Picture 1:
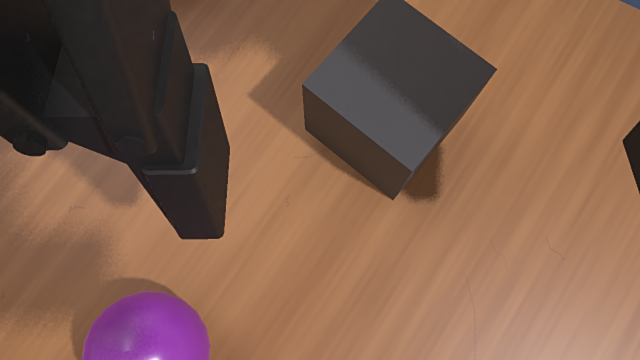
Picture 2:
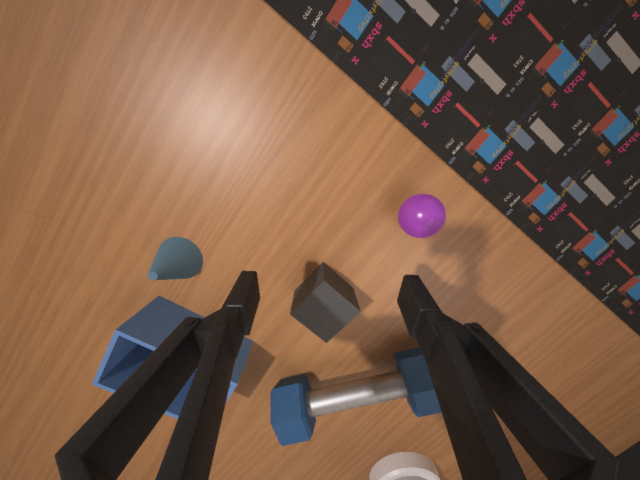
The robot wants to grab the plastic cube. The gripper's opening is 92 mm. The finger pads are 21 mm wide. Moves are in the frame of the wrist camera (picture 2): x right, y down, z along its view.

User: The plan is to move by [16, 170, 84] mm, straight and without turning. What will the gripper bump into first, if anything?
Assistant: The dumbbell

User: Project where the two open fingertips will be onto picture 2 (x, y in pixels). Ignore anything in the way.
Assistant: [296, 439] and [387, 440]
